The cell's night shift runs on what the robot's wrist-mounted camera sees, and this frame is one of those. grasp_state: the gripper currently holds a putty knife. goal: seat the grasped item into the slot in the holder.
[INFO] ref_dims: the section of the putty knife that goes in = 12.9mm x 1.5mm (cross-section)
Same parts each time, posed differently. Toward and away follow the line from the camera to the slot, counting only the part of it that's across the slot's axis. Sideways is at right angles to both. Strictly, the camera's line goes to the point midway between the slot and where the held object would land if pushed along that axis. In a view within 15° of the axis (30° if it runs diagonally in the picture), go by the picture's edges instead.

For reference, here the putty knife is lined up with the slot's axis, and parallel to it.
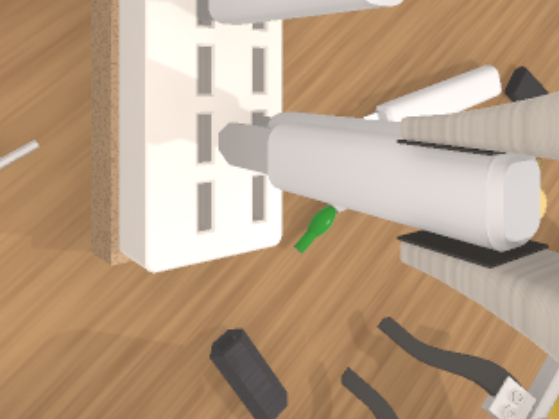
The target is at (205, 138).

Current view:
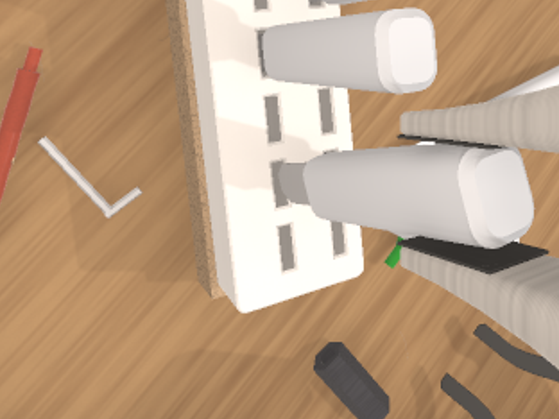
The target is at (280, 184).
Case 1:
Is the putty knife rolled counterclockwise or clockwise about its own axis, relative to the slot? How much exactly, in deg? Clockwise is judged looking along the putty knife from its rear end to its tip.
Counterclockwise, 6 degrees

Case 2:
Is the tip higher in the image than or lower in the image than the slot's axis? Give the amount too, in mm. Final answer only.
Higher, 0.5 mm

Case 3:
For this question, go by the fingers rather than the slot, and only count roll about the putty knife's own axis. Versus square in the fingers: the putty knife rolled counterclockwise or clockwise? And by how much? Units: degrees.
Counterclockwise, 12 degrees

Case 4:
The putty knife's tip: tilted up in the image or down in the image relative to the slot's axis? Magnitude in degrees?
Down, 7 degrees

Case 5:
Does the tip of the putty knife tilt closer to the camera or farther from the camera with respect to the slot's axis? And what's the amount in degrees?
Farther, 6 degrees

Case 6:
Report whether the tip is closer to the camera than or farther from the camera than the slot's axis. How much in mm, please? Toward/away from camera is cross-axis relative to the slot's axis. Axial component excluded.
Closer, 1.9 mm
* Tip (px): (281, 182)
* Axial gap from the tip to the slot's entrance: 4.3 mm

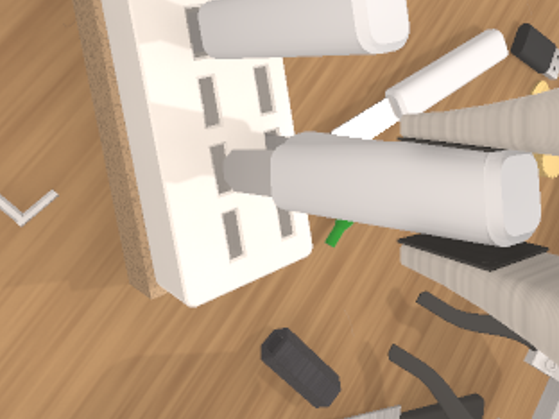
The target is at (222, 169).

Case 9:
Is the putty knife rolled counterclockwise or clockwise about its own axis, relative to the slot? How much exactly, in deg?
Clockwise, 10 degrees

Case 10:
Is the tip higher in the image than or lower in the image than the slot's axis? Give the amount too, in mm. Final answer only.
Higher, 0.2 mm

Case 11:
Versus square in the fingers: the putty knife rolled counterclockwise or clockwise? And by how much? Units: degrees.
0 degrees

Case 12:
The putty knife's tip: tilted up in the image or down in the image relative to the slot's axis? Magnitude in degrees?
Down, 4 degrees

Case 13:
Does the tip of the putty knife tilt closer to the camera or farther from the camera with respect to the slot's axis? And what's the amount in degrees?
Farther, 2 degrees

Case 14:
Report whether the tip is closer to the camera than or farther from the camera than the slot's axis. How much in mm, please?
Closer, 2.0 mm
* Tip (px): (224, 169)
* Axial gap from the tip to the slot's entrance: 5.6 mm

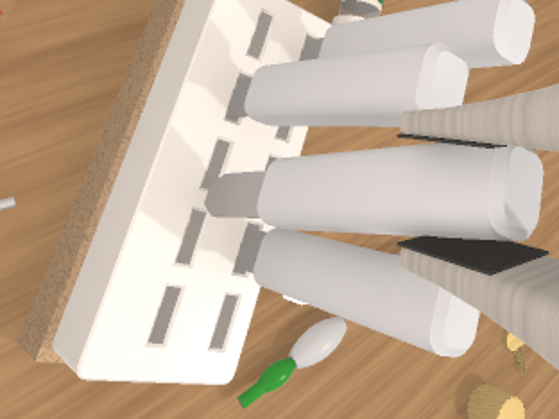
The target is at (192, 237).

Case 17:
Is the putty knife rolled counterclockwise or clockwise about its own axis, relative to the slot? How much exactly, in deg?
Clockwise, 2 degrees

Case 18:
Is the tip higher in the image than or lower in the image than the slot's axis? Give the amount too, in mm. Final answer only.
Higher, 13.0 mm

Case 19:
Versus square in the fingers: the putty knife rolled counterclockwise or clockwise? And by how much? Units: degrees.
Clockwise, 24 degrees

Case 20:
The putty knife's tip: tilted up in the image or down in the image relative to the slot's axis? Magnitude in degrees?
Down, 5 degrees
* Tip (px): (207, 195)
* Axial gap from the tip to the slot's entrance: 0.4 mm

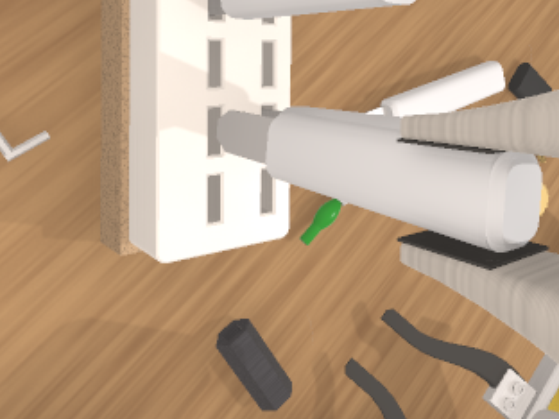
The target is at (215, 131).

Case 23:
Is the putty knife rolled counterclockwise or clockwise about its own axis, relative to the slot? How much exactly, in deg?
Clockwise, 5 degrees

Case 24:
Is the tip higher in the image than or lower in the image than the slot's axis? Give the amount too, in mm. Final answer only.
Higher, 1.2 mm

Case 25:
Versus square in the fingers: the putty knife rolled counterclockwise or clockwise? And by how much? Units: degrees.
Clockwise, 5 degrees

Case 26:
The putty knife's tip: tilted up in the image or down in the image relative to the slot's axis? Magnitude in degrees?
Up, 1 degree

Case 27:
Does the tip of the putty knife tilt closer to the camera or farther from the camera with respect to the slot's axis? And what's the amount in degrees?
Closer, 1 degree

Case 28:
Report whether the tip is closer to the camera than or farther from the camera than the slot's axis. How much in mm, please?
Closer, 4.3 mm
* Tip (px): (218, 128)
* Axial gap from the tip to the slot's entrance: 10.5 mm

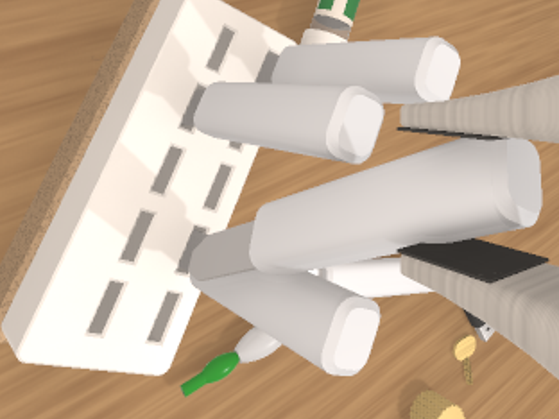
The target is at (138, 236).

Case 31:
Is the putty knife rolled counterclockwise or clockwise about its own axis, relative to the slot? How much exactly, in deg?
0 degrees

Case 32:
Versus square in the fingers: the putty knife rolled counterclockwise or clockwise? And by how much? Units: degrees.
Clockwise, 25 degrees

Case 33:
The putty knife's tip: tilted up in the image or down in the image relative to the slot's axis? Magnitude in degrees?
Down, 19 degrees

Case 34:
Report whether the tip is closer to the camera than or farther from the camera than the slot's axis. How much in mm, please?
Farther, 6.0 mm
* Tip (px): (191, 261)
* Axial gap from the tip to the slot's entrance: 28.6 mm

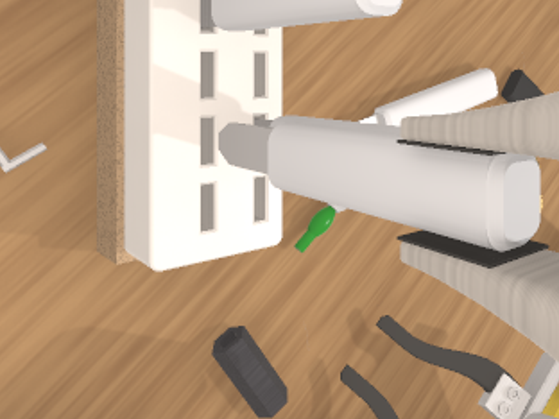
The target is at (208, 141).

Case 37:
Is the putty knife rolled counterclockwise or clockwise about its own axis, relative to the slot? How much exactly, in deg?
0 degrees

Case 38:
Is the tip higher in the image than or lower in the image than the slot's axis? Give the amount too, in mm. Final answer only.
Higher, 0.7 mm

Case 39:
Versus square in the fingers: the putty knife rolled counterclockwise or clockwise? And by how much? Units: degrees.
0 degrees

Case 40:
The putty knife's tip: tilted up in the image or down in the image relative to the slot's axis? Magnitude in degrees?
0 degrees

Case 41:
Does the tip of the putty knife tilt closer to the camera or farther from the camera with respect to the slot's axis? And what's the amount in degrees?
0 degrees

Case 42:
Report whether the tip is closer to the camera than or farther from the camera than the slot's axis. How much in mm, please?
Closer, 3.5 mm
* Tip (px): (220, 141)
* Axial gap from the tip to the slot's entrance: 16.0 mm

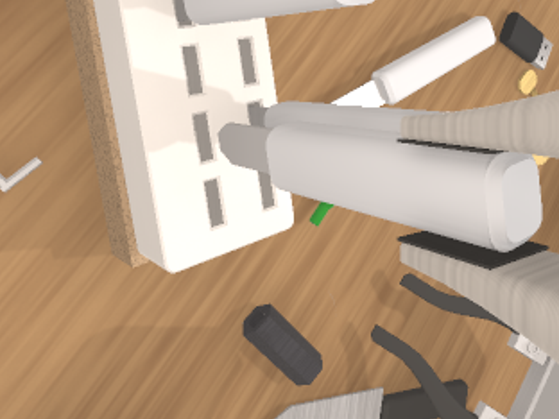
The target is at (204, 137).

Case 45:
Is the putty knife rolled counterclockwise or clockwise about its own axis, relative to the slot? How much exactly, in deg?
0 degrees

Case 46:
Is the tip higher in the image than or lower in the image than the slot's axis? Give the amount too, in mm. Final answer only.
Lower, 0.2 mm

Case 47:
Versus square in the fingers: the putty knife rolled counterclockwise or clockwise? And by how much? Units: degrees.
Counterclockwise, 9 degrees

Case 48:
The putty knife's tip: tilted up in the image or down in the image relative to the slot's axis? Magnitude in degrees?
0 degrees

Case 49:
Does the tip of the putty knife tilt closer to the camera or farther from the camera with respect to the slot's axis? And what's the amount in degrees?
0 degrees

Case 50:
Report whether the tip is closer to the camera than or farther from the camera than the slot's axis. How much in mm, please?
Farther, 0.1 mm
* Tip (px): (219, 141)
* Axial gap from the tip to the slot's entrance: 11.6 mm
